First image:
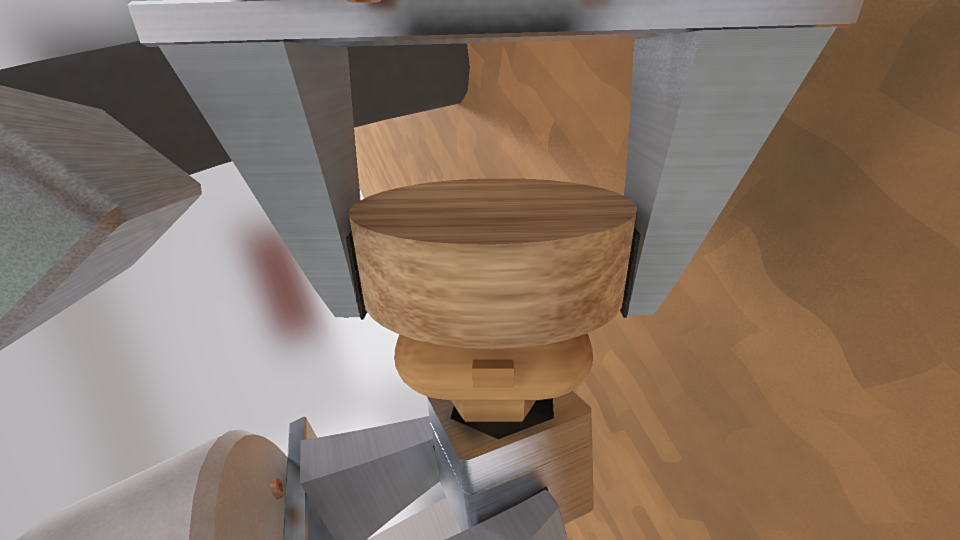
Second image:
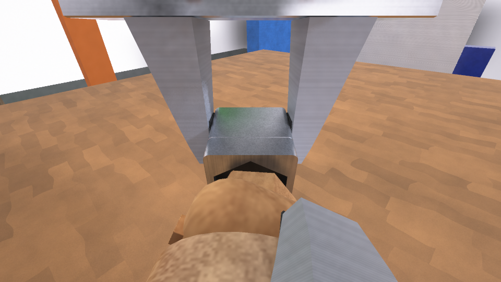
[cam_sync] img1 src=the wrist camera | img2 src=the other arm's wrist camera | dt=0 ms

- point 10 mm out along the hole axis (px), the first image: [499, 366]
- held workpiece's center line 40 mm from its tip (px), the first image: [491, 245]
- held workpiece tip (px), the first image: [493, 387]
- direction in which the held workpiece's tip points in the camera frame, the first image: [0.02, 0.89, 0.45]
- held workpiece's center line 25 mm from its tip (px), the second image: [241, 273]
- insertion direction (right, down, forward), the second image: [0.00, -0.62, 0.79]
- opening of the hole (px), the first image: [503, 399]
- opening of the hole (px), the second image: [250, 190]
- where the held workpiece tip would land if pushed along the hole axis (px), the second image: [256, 187]
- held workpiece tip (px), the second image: [256, 194]
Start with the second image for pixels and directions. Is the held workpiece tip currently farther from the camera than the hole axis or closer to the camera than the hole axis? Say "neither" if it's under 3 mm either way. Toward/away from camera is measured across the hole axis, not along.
neither
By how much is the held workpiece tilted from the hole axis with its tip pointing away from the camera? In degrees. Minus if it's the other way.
-0.5
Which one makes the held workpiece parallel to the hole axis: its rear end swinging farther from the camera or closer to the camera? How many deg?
closer, 0.5°
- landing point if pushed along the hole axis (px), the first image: [494, 397]
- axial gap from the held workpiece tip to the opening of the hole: 3 mm
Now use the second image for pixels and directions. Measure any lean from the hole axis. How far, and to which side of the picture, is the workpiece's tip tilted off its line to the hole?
10.2° to the right
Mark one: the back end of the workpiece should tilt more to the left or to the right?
right
